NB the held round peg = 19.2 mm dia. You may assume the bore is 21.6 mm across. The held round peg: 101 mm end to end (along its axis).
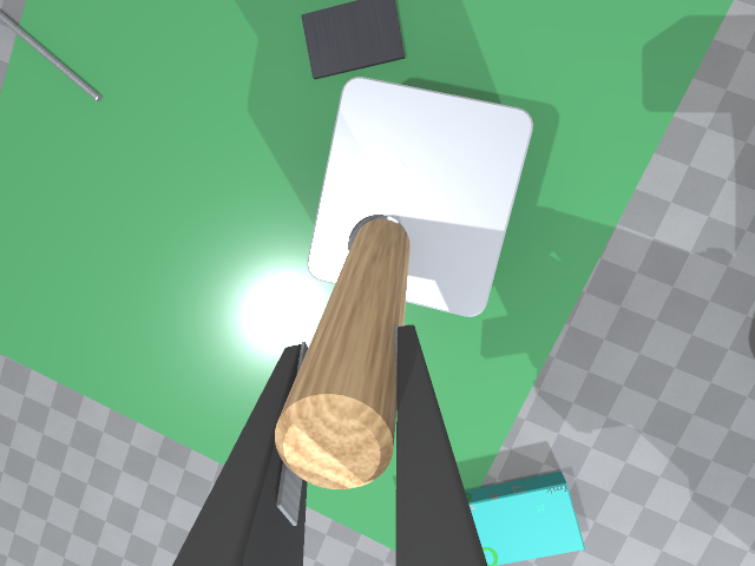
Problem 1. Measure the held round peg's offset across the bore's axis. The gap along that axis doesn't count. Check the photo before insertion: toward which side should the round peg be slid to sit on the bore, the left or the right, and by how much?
The left, 1.6 mm

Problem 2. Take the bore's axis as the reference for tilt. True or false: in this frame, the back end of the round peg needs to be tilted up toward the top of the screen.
True

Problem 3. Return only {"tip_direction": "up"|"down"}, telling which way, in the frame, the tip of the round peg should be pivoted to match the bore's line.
{"tip_direction": "down"}

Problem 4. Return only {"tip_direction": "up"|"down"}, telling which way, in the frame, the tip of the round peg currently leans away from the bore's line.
{"tip_direction": "up"}

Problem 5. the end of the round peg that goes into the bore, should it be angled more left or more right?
right

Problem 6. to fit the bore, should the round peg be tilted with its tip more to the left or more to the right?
right

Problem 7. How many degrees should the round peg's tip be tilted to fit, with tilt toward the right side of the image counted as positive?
3°
